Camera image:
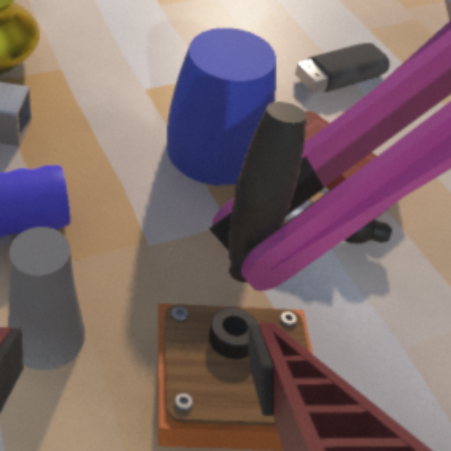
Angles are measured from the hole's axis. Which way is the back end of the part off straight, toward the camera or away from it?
Away from the camera, by 4°.

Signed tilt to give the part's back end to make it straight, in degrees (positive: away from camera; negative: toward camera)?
-4°

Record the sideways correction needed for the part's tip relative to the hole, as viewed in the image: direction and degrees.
Right, 3°

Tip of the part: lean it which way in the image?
Right

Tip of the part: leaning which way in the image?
Left

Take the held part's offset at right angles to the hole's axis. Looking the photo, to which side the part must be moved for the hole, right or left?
Right
